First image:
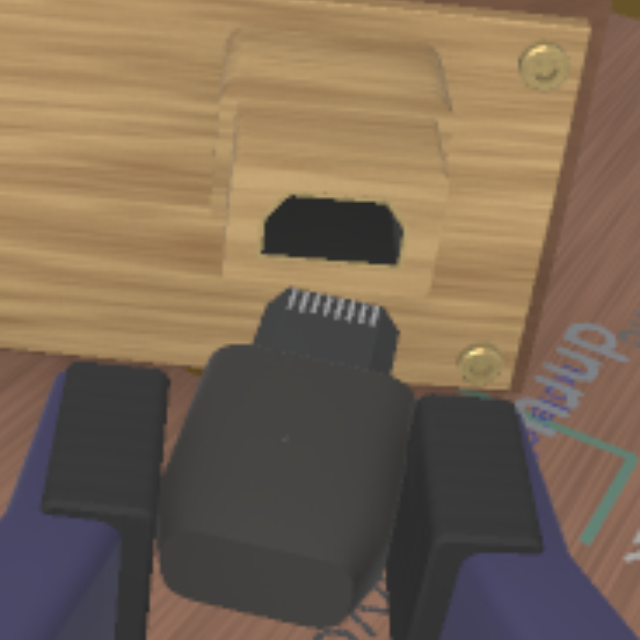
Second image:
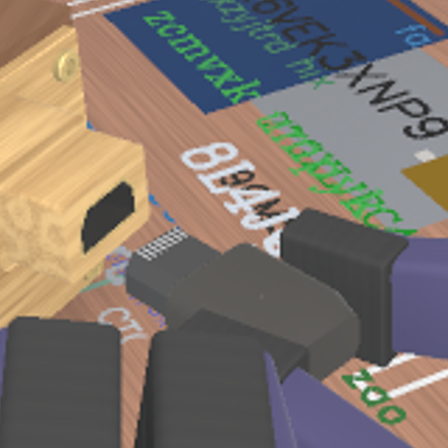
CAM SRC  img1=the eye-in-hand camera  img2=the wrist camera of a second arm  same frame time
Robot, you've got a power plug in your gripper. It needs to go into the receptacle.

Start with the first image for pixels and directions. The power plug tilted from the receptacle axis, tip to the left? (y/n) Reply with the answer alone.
no
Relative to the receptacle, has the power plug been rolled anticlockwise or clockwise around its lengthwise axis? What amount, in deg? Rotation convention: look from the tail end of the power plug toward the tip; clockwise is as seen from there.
0.7° clockwise
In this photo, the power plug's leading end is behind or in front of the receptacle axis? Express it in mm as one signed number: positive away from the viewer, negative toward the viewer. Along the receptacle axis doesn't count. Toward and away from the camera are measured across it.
6
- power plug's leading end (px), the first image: (332, 322)
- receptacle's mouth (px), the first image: (334, 230)
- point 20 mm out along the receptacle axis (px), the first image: (340, 335)
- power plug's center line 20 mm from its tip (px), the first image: (297, 439)
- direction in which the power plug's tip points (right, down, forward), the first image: [0.20, -0.46, 0.86]
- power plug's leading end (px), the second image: (154, 255)
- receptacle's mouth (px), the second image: (107, 213)
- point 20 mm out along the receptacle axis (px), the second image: (200, 246)
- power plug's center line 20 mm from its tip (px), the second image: (236, 304)
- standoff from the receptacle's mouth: 10 mm
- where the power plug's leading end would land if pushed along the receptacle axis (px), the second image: (111, 240)
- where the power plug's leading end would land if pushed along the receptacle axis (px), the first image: (330, 273)
